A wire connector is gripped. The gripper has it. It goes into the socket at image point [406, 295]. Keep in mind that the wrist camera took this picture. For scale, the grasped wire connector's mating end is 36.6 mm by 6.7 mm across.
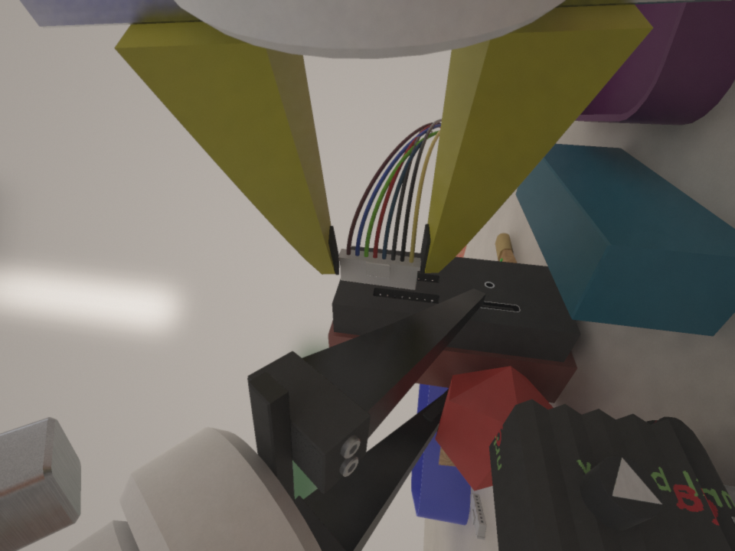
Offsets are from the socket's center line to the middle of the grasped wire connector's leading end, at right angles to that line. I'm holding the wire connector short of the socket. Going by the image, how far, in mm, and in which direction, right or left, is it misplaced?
15.1 mm, left
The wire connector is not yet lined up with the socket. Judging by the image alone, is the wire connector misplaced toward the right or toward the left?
Toward the left
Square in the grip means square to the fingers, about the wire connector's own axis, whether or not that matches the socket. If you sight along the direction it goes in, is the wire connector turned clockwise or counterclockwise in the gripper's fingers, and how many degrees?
Clockwise, 9 degrees
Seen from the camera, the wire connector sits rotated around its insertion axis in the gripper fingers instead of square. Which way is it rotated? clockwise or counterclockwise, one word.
clockwise
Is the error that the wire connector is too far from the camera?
No
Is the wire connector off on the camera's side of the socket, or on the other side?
the camera's side
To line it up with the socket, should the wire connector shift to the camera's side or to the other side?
the other side
